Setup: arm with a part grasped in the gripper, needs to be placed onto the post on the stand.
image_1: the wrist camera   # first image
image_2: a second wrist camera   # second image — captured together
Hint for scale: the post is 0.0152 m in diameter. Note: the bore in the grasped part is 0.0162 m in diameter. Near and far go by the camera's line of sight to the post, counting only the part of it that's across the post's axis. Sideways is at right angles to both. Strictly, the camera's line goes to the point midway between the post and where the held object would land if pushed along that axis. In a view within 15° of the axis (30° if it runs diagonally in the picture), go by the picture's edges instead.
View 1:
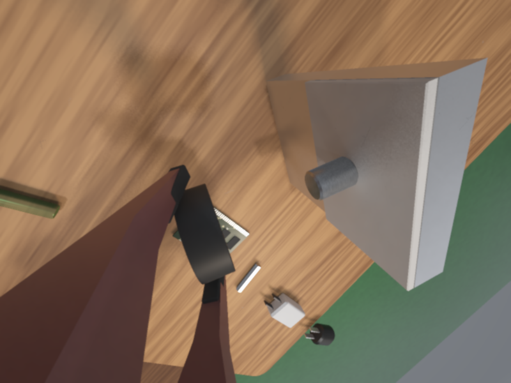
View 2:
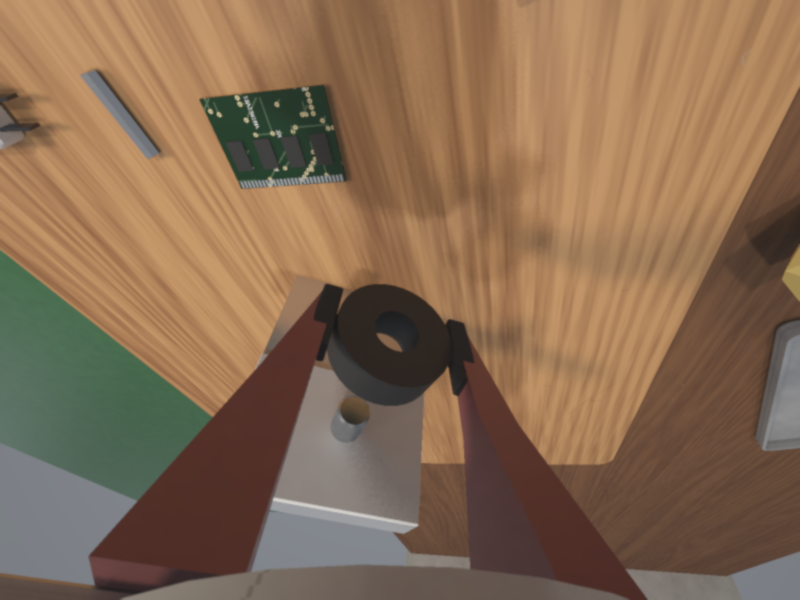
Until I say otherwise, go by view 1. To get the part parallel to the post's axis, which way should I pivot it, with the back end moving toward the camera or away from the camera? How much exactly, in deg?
3 degrees away

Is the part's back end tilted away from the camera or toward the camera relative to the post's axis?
Toward

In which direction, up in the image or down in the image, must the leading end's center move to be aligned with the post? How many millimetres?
0.6 mm down

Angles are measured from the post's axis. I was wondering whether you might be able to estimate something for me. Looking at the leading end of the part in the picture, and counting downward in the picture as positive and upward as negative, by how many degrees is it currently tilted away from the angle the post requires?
+4°

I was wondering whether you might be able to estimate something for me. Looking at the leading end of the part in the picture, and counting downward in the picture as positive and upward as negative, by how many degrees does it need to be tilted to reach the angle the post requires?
-4°
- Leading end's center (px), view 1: (220, 226)
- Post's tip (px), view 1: (312, 186)
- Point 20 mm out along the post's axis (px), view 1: (274, 203)
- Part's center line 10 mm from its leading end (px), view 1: (198, 234)
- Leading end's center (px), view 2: (382, 352)
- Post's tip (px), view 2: (354, 410)
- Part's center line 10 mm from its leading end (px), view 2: (392, 337)
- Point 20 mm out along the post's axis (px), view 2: (365, 389)
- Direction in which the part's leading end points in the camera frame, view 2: [-0.39, 0.61, 0.69]
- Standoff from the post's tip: 46.4 mm
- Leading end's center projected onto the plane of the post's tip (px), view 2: (354, 407)
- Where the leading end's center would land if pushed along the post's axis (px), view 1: (310, 186)
